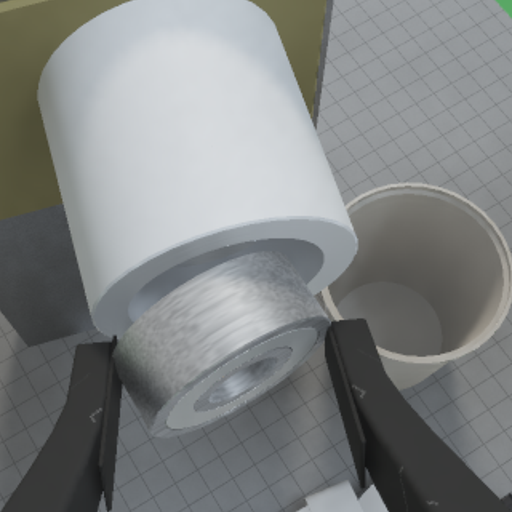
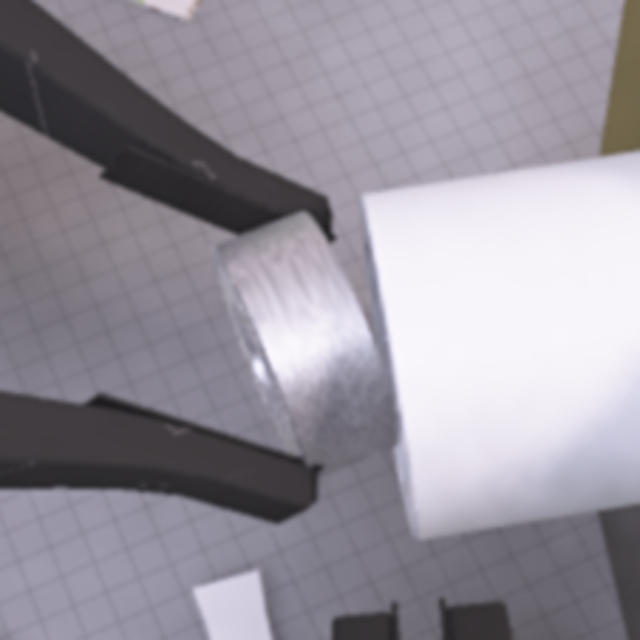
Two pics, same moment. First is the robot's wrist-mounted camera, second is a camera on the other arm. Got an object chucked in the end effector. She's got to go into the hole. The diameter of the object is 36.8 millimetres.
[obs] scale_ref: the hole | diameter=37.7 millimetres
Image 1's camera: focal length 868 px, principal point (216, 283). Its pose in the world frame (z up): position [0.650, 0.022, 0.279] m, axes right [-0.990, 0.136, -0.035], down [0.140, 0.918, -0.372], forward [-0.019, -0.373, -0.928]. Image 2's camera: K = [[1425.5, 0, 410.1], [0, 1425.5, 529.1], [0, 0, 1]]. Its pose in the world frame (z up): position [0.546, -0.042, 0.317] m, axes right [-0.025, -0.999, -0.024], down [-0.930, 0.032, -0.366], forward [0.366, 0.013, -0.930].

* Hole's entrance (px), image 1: (227, 288)
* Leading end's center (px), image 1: (202, 315)
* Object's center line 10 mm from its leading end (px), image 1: (231, 360)
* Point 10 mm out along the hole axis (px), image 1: (242, 337)
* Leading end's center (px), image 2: (347, 331)
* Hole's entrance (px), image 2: (386, 370)
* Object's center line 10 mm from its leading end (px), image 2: (284, 356)
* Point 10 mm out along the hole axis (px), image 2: (319, 380)
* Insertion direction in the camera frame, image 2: [0.99, -0.16, 0.04]
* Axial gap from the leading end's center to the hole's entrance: 0.47 cm
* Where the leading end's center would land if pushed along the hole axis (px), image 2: (379, 326)
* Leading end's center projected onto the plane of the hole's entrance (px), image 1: (195, 291)
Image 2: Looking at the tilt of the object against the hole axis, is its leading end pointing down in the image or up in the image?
Up
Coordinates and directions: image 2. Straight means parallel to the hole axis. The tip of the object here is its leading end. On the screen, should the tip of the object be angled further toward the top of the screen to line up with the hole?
No
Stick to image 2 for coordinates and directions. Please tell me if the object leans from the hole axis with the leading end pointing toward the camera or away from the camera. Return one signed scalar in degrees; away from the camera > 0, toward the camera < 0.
7
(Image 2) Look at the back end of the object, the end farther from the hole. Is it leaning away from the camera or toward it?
Toward it
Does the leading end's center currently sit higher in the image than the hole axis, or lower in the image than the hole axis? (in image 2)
Higher
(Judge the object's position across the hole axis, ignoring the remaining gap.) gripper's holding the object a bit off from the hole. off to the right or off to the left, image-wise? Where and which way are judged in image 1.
to the left
